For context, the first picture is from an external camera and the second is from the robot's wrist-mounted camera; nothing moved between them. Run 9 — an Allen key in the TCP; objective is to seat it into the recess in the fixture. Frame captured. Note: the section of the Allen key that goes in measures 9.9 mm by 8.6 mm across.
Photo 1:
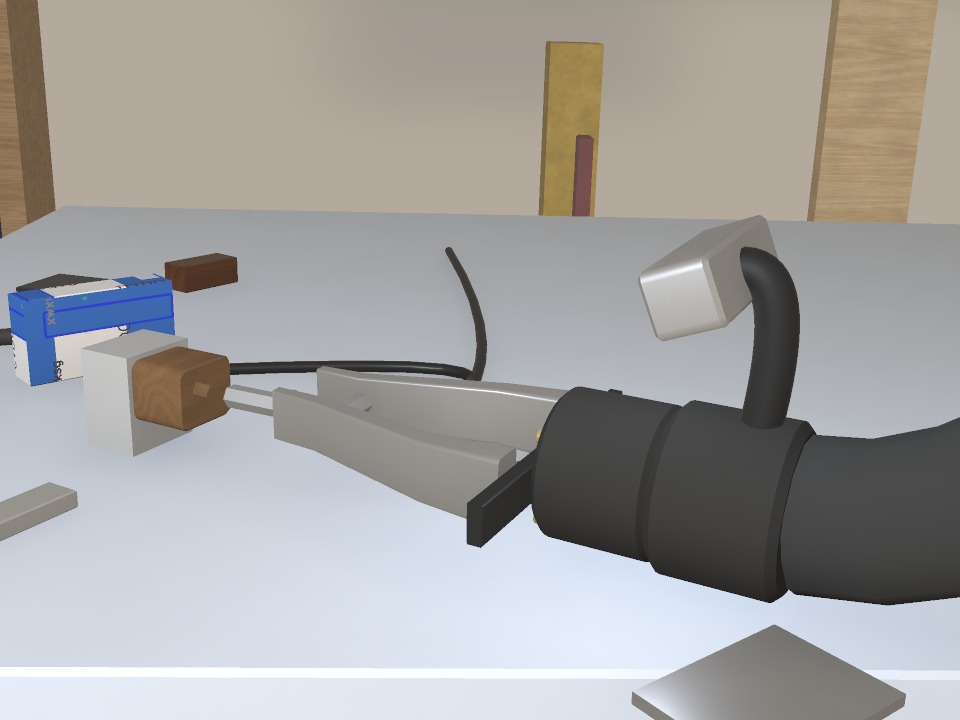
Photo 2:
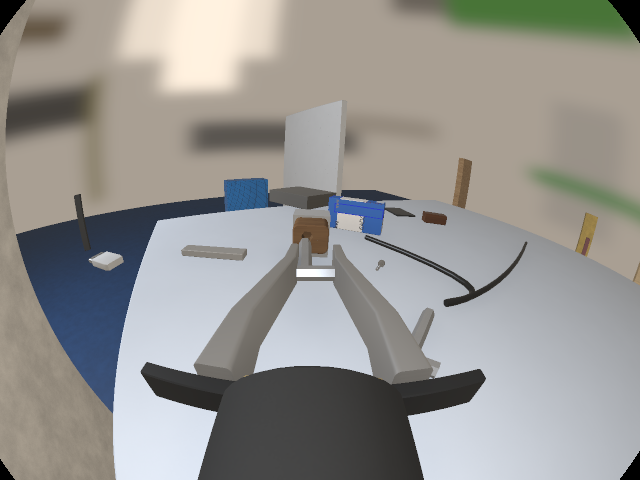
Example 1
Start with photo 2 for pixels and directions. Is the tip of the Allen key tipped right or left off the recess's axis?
Left
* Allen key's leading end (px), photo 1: (229, 395)
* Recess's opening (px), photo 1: (201, 388)
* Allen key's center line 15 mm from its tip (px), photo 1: (259, 401)
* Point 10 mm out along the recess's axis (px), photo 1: (219, 392)
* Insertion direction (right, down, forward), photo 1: [-0.88, -0.16, 0.45]
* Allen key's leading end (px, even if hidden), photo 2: (305, 242)
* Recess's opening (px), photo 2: (307, 236)
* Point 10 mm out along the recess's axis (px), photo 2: (306, 240)
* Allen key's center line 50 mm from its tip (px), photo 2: (304, 270)
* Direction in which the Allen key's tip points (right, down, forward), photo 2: [-0.04, -0.38, 0.93]
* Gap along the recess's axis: 1.62 cm
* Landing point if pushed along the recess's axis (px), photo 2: (306, 236)
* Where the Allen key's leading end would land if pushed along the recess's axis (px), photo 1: (199, 388)
